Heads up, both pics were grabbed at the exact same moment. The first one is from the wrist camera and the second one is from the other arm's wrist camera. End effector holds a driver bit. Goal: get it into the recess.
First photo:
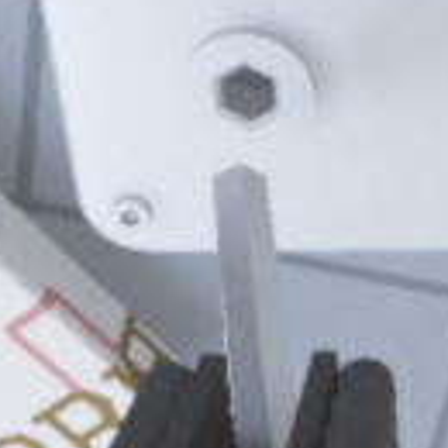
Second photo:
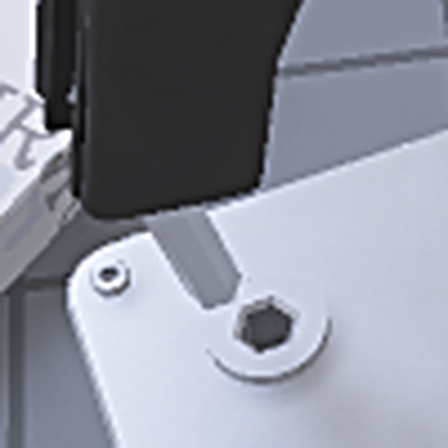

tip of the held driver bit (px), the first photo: (238, 185)
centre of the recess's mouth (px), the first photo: (247, 97)
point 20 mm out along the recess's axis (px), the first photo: (225, 204)
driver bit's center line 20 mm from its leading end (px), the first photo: (255, 326)
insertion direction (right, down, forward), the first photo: [-0.03, -0.65, 0.76]
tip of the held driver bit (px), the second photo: (215, 286)
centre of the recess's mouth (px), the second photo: (266, 324)
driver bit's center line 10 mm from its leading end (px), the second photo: (194, 249)
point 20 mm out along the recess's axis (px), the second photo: (239, 220)
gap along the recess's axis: 9.8 mm
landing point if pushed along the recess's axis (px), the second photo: (229, 335)
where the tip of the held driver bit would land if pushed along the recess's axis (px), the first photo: (248, 134)
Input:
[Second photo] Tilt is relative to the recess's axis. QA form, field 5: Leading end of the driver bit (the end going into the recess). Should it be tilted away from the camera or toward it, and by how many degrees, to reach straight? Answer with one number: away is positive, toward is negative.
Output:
-10°
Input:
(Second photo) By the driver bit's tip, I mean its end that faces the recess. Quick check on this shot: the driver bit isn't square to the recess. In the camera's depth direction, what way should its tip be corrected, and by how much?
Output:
Toward the camera, 10°
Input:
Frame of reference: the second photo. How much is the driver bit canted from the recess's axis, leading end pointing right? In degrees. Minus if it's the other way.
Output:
6
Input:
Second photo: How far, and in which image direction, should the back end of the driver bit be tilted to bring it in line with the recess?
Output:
6° to the right
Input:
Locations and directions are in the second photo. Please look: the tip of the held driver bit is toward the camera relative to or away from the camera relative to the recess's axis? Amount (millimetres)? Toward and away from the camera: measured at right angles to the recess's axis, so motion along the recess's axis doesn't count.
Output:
0.1 mm toward
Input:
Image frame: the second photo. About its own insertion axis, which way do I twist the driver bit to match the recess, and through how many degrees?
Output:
Counterclockwise, through 6 degrees.
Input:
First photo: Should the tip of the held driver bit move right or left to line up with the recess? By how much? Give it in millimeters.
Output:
0.8 mm left
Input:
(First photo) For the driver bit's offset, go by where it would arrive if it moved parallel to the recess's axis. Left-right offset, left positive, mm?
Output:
-0.8 mm
